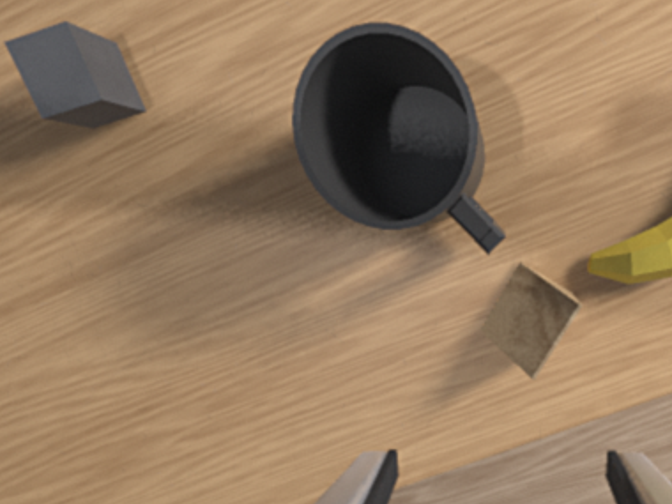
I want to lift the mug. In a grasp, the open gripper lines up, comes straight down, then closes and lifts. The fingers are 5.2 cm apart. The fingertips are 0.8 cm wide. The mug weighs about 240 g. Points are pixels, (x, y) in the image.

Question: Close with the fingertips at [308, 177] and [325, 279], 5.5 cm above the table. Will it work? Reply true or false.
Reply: false
